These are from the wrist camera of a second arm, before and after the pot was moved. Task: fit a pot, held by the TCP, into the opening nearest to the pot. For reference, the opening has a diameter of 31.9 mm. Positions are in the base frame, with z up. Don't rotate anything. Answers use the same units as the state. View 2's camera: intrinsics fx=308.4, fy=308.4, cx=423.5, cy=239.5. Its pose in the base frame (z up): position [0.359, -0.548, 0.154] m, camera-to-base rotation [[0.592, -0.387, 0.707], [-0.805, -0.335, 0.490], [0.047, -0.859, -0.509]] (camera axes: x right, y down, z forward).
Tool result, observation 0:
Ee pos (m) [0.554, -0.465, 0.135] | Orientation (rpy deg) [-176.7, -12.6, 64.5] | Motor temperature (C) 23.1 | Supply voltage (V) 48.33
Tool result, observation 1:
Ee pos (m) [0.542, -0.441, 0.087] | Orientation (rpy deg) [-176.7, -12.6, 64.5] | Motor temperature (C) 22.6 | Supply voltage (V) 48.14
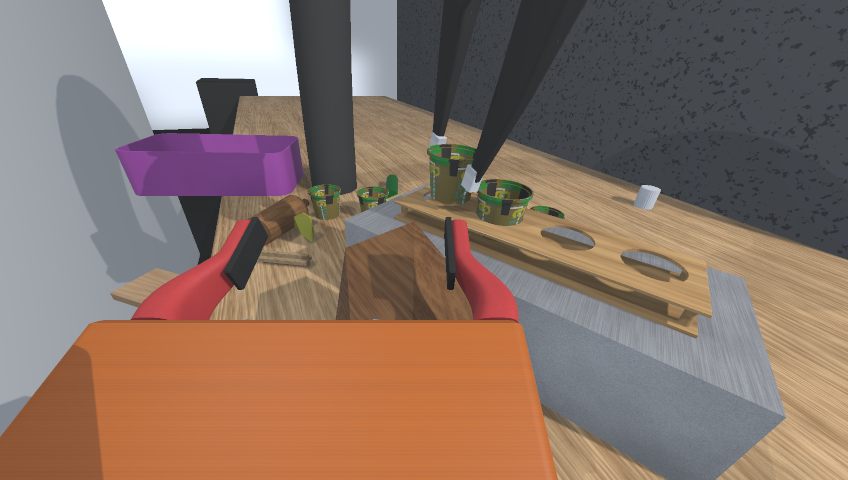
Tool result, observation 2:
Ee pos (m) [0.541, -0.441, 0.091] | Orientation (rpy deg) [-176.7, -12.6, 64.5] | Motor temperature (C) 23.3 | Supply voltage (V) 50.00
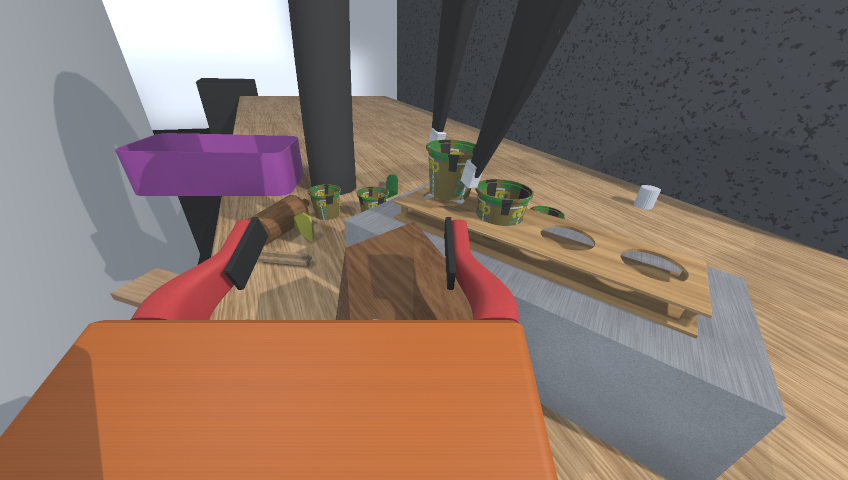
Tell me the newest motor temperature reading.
23.3 C
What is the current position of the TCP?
[0.541, -0.441, 0.091]
